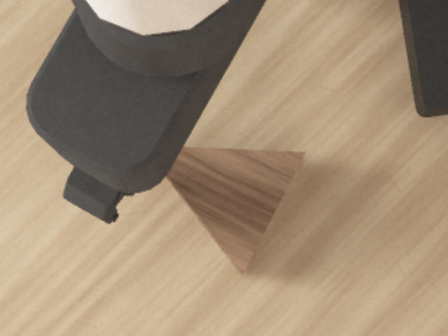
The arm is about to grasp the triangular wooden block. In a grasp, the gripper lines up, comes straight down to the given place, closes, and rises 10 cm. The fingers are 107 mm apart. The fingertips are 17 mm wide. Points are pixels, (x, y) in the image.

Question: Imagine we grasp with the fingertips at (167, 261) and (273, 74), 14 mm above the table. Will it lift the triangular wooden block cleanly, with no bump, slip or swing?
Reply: Yes.
